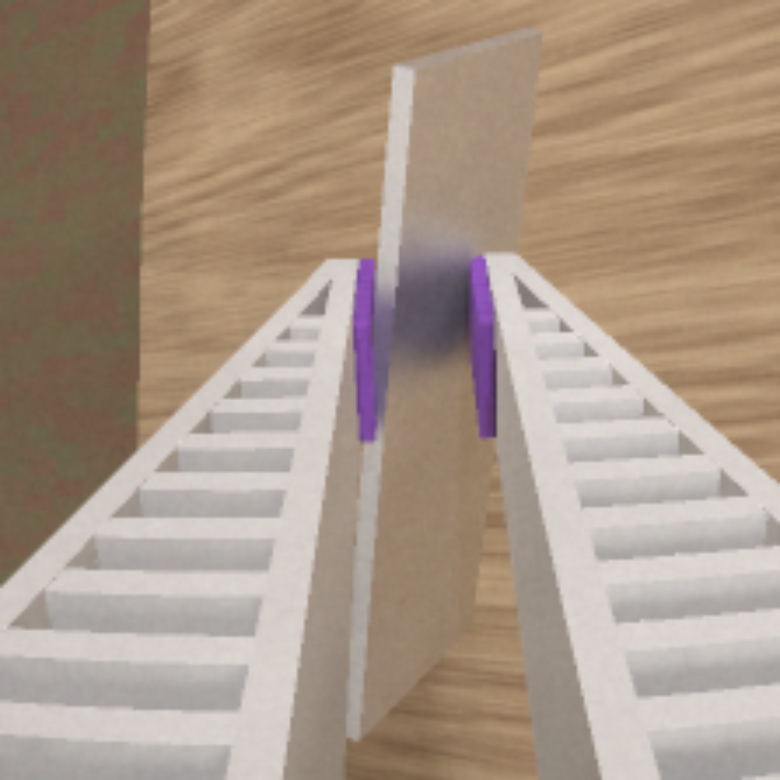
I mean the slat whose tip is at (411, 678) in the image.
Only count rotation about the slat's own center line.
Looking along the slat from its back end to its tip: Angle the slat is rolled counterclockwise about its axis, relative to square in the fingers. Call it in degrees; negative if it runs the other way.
-31

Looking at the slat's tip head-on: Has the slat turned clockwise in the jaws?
no
